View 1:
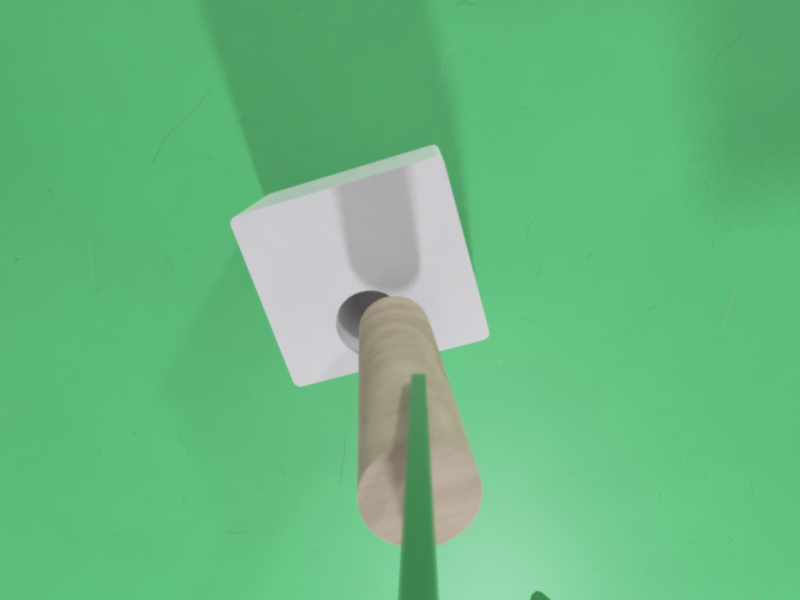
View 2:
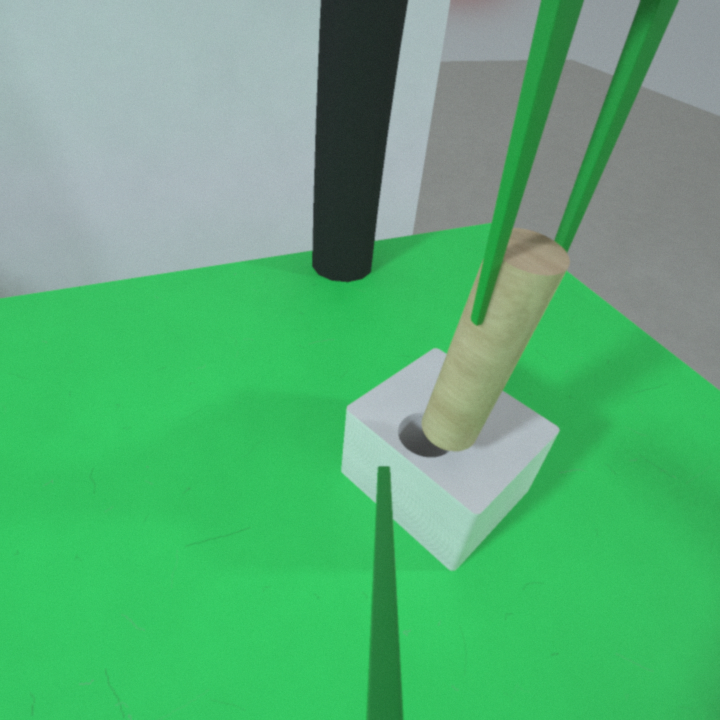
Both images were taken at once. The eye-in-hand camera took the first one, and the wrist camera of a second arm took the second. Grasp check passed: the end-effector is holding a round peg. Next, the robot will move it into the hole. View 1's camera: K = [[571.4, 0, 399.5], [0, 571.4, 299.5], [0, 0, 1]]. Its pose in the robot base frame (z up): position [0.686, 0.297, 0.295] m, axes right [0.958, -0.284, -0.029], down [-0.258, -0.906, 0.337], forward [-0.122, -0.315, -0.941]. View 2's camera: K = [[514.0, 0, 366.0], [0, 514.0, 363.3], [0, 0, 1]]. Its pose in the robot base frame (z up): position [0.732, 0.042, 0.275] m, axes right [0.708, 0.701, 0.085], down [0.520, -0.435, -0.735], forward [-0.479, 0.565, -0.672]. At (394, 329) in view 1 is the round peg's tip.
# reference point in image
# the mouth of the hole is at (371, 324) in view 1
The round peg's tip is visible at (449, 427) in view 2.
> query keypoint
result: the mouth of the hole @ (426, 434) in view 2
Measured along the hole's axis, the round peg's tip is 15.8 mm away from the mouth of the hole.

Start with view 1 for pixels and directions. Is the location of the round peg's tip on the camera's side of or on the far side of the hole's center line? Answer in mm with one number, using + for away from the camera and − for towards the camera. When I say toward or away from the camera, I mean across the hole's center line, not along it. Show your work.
View 1: tip at (394, 329), hole at (371, 324)
View 2: tip at (449, 427), hole at (426, 434)
Let g be the gap along the axis, d the offset away from view 1's camera, and s the offset to the right in view 1
s ≈ 10.4 mm
In view 1 it looks 0.4 mm out along the axis: 0.38 g + 0.92 d - 0.05 s = 0.4
In view 2 it looks 6.6 mm out along the axis: 0.66 g - 0.44 d - 0.61 s = 6.6
Solving: g = 15.9 mm, d = -5.6 mm
So: -5.6
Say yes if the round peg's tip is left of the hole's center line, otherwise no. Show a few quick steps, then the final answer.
Tip at (394, 329), hole at (371, 324)
Gap along the axis ≈ 15.8 mm
Pushed straight in, it lands at (396, 316)
Its miss has a component of 23.3 px right
Scale that way ≈ 2.24 px/mm
Offset = 23.3 / 2.24 = 10.4 mm
So: No
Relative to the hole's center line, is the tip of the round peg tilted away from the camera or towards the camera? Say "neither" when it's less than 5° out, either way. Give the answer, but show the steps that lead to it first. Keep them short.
If it were straight, the round peg would be seen about 23° from end-on
It's seen about 21° from end-on
Its tail end leans 23 - 21 = 2° towards the camera, so its tip points away from the camera
So: neither
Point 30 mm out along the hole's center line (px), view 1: (365, 352)
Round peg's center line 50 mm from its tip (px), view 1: (402, 383)
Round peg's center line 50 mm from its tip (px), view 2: (479, 361)
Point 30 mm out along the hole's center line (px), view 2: (436, 396)
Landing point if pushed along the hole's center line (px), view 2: (443, 446)
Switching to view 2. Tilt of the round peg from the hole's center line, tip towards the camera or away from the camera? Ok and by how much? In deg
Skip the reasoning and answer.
Away, 2°
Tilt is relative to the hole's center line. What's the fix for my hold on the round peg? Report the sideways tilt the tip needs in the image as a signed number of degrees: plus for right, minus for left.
5°
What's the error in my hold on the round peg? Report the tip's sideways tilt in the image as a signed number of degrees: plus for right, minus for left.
-5°
